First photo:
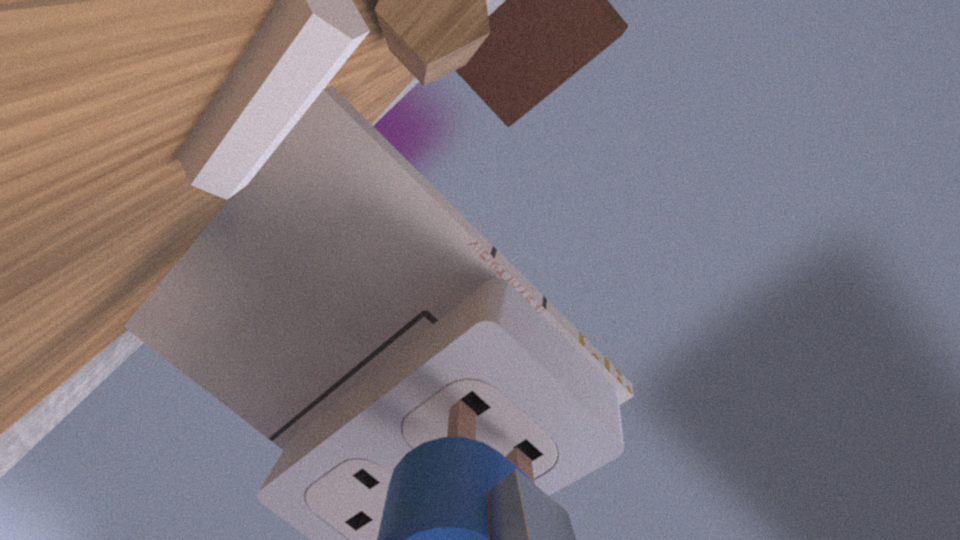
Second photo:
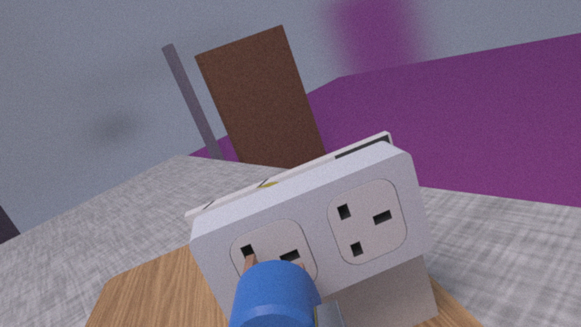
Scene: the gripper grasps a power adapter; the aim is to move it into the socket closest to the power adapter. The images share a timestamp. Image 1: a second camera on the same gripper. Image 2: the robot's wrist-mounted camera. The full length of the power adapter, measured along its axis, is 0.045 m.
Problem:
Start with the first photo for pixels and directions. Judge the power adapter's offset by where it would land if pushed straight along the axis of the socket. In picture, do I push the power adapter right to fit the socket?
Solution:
Yes
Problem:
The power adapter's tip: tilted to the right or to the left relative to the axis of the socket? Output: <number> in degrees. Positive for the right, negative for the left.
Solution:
-6.6
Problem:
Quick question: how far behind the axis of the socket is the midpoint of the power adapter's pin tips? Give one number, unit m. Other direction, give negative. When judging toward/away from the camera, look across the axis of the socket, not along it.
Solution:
-0.0005
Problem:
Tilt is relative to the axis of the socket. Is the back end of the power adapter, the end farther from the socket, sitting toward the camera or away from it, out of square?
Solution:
Toward the camera
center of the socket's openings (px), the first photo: (478, 442)
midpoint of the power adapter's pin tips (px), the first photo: (467, 453)
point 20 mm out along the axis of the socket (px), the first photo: (467, 497)
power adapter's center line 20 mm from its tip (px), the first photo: (465, 504)
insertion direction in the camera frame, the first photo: [0.14, -0.45, 0.88]
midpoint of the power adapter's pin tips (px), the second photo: (281, 272)
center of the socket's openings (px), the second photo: (275, 262)
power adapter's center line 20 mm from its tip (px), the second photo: (279, 302)
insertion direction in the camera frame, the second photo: [-0.18, -0.28, 0.94]
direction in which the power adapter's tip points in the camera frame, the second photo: [0.00, -0.34, 0.94]
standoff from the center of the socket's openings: 0.0055 m
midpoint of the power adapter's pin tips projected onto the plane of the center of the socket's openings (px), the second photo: (279, 265)
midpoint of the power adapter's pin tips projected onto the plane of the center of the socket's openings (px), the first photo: (470, 439)
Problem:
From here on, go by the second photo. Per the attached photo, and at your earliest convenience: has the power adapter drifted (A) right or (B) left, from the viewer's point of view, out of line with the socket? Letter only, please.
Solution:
A
